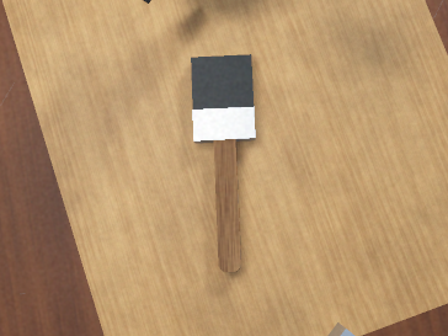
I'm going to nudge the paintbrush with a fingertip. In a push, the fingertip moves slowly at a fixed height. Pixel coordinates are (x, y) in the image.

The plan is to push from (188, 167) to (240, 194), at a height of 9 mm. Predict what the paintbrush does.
It slides, and turns counterclockwise by about 20° (seen from above).
